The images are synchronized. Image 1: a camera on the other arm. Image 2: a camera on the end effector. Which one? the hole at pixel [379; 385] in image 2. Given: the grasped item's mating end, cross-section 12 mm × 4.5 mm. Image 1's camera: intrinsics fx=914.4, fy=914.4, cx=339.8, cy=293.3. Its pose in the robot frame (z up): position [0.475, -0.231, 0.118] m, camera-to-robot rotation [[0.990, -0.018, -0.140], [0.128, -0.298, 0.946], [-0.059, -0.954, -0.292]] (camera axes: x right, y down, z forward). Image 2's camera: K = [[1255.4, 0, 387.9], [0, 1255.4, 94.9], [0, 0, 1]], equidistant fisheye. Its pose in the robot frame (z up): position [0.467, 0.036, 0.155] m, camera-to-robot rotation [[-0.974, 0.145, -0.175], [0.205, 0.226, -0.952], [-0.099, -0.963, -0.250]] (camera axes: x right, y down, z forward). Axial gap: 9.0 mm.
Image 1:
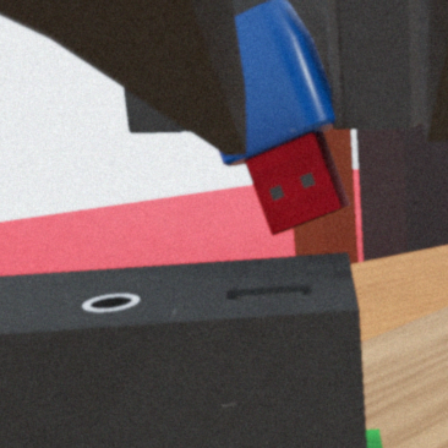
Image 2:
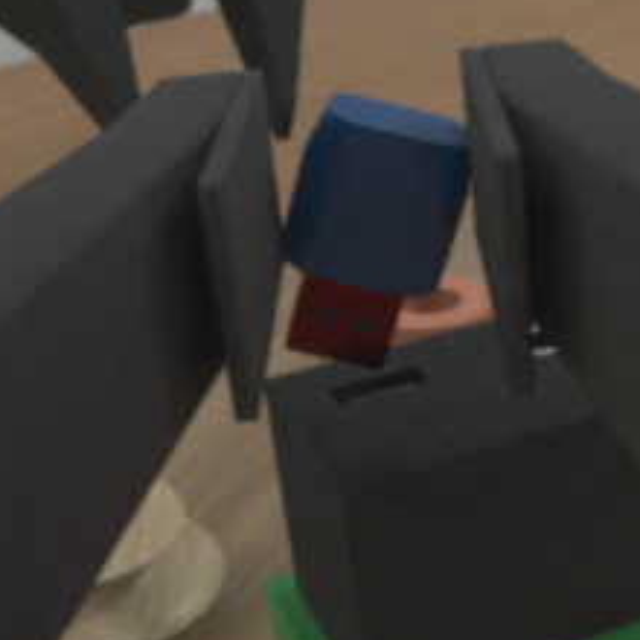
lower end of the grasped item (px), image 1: (311, 221)
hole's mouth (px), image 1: (269, 292)
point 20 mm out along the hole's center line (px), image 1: (257, 155)
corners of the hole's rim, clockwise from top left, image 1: (227, 290), (311, 284), (312, 294), (224, 300)
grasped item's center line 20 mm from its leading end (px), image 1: (264, 94)
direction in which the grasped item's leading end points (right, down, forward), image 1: [0.35, 0.94, 0.06]
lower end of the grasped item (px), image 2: (333, 351)
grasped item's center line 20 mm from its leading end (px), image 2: (375, 206)
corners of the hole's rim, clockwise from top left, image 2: (326, 389), (416, 365), (432, 380), (339, 406)
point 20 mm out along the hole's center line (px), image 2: (362, 240)
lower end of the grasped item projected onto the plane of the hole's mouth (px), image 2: (342, 416)
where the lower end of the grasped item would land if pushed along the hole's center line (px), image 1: (315, 279)
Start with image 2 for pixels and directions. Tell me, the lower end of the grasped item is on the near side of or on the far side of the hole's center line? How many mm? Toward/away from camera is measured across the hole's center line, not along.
7 mm to the near side
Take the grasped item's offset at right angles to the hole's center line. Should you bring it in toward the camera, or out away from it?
Out away from it
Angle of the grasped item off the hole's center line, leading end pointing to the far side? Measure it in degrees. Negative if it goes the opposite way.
+8
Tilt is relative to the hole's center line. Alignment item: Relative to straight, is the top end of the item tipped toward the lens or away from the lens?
The top end is tipped 8° toward the lens.
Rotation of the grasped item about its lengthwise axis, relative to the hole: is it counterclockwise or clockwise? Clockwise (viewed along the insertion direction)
clockwise
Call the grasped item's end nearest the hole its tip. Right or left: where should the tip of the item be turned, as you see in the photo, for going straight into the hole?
right
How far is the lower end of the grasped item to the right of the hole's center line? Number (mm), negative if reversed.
-5
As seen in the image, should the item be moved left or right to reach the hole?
Right
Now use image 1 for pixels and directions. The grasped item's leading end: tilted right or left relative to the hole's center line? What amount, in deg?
16° right
